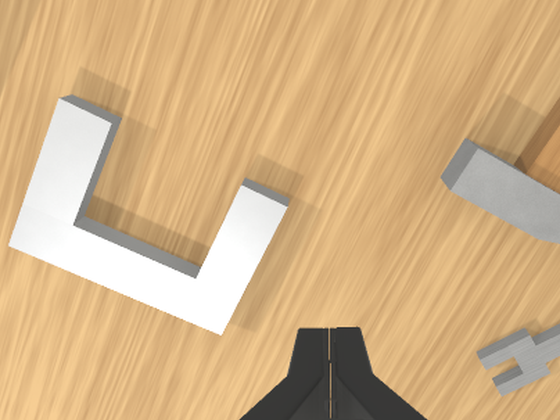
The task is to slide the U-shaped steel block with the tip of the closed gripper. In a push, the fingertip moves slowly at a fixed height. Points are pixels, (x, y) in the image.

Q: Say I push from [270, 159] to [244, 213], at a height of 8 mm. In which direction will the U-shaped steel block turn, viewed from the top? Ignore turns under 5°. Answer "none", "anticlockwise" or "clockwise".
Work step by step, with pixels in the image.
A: In the image, it goes mostly down.
The center of mass is at [145, 234].
The push's line passes right of the center of mass.
Pushing down, right of the center of mass, turns it clockwise.
Answer: clockwise
